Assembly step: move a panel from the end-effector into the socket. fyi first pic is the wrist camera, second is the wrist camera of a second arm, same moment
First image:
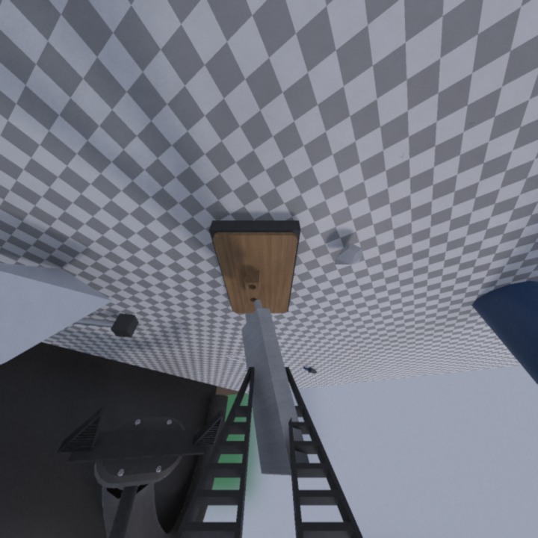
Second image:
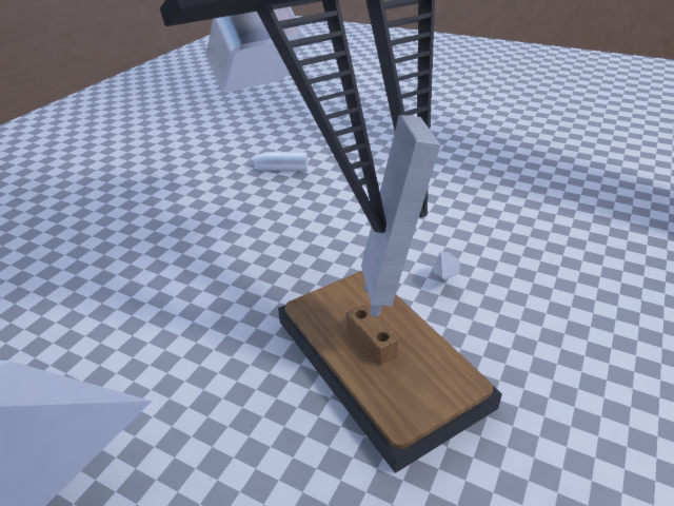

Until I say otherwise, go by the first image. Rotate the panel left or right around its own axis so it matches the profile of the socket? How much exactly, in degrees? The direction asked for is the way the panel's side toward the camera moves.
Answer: left, 26°
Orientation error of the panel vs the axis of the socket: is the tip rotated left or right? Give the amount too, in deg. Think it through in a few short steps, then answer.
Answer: Tip at (252, 307)
50 mm back along its center line: (268, 392)
If it were straight, that would be at (246, 395)
The difference has a component of 22.3 px right
At about 1.98 px/mm, that's 22.3 / 1.98 = 11.3 mm
Its rear end leans asin(11.3 / 50) = 13° that way, so its tip points left
Final answer: left, 13°
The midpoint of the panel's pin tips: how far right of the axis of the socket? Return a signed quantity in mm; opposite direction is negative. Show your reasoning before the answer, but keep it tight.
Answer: Tip at (252, 307), socket at (252, 293)
Gap along the axis ≈ 12.1 mm
Pushed straight in, it lands at (253, 292)
Its miss has a component of 0.6 px right
Scale that way ≈ 1.38 px/mm
Offset = 0.6 / 1.38 = 0.4 mm
Final answer: 0.4
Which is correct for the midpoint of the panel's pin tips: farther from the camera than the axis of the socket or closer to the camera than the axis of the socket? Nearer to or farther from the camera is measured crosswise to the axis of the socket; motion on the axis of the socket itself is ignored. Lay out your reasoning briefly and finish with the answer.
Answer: The first image: tip at (252, 307), socket at (252, 293)
The second image: tip at (371, 302), socket at (371, 324)
Let g be the gap along the axis, d the offset away from the first image's camera, and s the offset to the right in the first image
s ≈ 0.4 mm
In the first image it looks 9.1 mm out along the axis: 0.83 g + 0.56 d = 9.1
In the second image it looks 9.7 mm out along the axis: 0.7 g - 0.61 d + 0.36 s = 9.7
Solving: g = 12.1 mm, d = -1.7 mm
Final answer: closer
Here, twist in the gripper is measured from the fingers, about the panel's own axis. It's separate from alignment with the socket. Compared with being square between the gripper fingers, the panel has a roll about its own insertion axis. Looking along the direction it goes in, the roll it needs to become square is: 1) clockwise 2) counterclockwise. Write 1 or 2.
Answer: 2
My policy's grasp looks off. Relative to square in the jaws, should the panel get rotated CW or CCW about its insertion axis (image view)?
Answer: CCW
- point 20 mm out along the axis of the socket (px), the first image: (250, 319)
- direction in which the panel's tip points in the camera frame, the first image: [-0.22, -0.74, 0.63]
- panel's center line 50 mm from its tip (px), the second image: (399, 198)
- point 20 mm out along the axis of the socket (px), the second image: (372, 290)
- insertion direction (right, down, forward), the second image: [0.02, 0.79, 0.61]
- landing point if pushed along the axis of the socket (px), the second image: (370, 322)
